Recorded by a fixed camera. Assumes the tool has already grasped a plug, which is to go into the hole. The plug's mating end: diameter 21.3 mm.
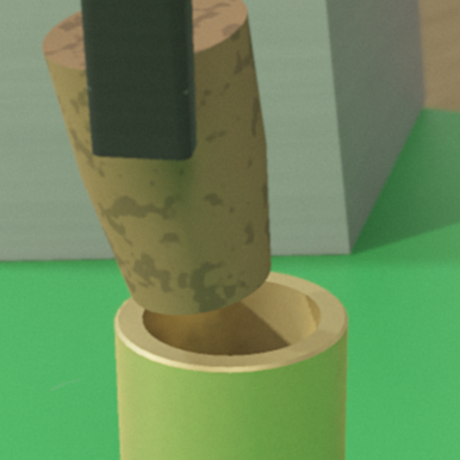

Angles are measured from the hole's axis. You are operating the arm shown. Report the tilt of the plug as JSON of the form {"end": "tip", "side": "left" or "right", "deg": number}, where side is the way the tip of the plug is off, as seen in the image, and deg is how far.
{"end": "tip", "side": "right", "deg": 10}
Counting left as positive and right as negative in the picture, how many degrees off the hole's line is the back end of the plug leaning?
10°
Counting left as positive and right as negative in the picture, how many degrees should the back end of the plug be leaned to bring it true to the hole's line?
-10°
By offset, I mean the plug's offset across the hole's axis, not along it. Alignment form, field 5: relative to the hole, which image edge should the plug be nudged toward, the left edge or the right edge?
Right edge
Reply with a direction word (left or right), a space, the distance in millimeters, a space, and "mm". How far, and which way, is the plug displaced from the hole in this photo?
left 3.7 mm
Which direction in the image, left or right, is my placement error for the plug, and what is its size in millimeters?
Left, 3.7 mm
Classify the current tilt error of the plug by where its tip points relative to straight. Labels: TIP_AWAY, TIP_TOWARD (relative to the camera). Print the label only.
TIP_AWAY
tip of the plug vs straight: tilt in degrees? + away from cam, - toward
+6°
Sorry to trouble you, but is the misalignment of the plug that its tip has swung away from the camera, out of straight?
Yes
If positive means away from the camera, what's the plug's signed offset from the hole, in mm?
-5.2 mm
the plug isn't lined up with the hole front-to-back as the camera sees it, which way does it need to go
back, away from the camera
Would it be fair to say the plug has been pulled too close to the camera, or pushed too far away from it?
pulled
